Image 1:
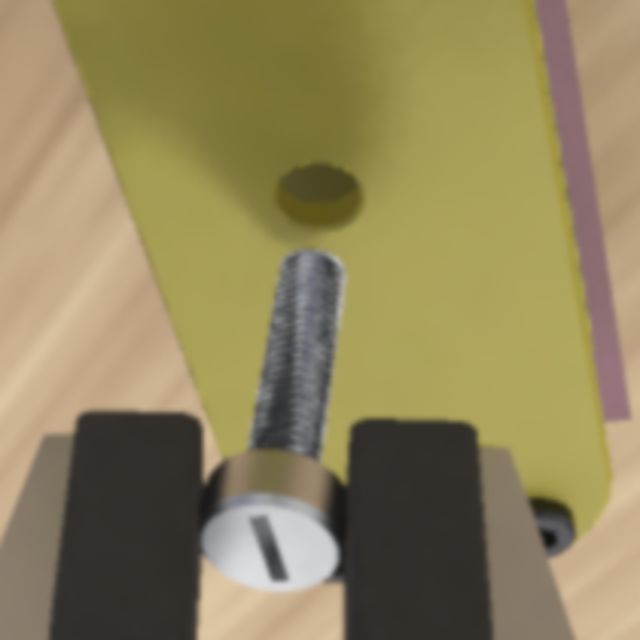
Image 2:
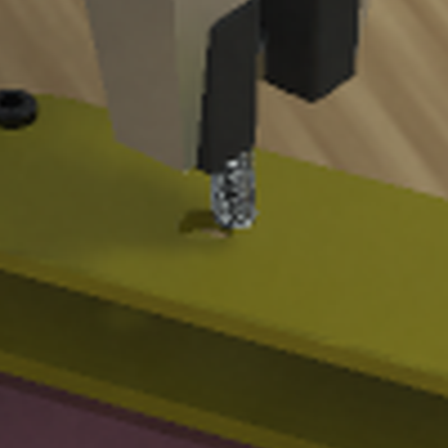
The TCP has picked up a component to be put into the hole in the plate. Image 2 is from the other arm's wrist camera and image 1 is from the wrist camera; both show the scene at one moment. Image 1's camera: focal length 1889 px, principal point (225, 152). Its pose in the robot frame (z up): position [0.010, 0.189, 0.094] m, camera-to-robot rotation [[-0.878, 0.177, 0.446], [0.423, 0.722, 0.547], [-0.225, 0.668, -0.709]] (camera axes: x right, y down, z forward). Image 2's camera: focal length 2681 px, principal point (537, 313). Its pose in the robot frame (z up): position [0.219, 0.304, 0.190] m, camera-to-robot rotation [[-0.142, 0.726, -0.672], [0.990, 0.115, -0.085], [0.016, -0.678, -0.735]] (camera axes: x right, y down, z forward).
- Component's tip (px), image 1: (313, 270)
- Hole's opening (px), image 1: (318, 198)
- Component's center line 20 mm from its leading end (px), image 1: (269, 548)
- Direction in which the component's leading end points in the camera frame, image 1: [0.14, -0.65, 0.75]
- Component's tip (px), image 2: (234, 216)
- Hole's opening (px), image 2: (206, 224)
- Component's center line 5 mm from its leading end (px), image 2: (231, 173)
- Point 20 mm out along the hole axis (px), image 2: (207, 34)
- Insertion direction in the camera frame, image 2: [-0.08, 0.80, 0.60]
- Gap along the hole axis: 2.5 mm
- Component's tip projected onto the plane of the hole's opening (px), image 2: (234, 239)
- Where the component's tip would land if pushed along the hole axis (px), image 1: (313, 241)
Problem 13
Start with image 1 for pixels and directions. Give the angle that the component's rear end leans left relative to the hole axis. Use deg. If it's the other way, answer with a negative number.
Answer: 6
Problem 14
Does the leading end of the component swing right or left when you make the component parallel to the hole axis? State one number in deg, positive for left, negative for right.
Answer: 6
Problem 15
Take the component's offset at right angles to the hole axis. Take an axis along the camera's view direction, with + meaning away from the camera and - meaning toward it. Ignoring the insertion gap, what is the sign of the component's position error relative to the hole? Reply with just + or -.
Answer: +
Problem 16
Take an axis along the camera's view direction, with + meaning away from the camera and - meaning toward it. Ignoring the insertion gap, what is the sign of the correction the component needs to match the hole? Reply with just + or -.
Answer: -
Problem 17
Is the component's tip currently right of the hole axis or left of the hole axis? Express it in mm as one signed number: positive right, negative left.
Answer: -0.3
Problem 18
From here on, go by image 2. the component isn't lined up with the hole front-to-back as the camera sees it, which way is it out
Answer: forward, toward the camera
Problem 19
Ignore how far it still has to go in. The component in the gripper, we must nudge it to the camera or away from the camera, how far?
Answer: Away from the camera, 2.3 mm.
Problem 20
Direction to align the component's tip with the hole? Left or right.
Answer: Left
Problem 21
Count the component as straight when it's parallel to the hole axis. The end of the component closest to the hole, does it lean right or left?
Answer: It leans right.
